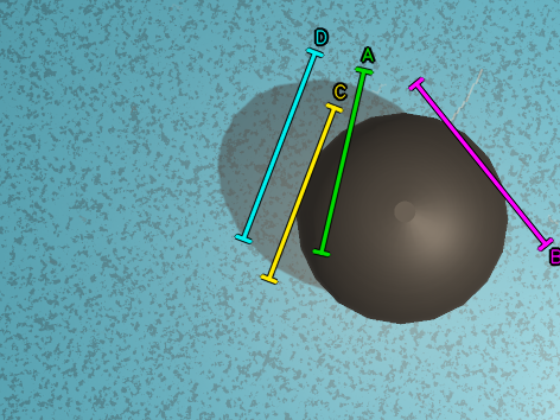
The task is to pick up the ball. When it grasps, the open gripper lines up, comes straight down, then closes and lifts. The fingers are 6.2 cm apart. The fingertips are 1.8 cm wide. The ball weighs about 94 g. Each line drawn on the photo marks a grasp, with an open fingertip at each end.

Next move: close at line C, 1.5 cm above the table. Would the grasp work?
No.
